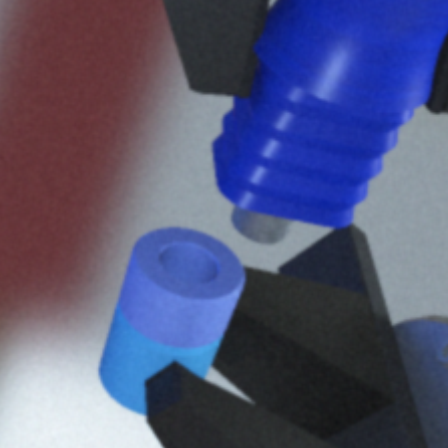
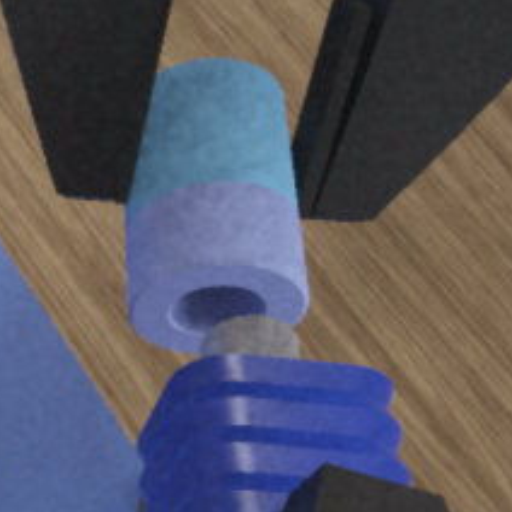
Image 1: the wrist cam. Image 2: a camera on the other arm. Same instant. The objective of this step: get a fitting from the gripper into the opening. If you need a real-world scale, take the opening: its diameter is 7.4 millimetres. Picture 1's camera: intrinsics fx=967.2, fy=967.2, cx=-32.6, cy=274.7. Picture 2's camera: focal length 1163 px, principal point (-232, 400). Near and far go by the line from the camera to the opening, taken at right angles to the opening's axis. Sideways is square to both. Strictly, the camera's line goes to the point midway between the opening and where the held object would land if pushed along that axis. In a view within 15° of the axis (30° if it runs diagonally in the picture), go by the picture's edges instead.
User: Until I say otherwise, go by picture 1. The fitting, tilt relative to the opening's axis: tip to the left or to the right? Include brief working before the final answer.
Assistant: Tip at (257, 225)
20 mm back along its center line: (325, 87)
If it were straight, that would be at (314, 85)
The difference has a component of 11.8 px to the right
At about 9.51 px/mm, that's 11.8 / 9.51 = 1.2 mm
Its tail end leans asin(1.2 / 20) = 3° that way, so its tip points to the left
Answer: left
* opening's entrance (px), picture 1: (189, 262)
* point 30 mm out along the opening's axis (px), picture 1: (261, 55)
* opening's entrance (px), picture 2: (216, 312)
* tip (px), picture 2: (247, 341)
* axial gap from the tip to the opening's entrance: 7.2 mm
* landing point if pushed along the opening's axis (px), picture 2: (240, 266)
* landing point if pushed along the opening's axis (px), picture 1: (240, 268)
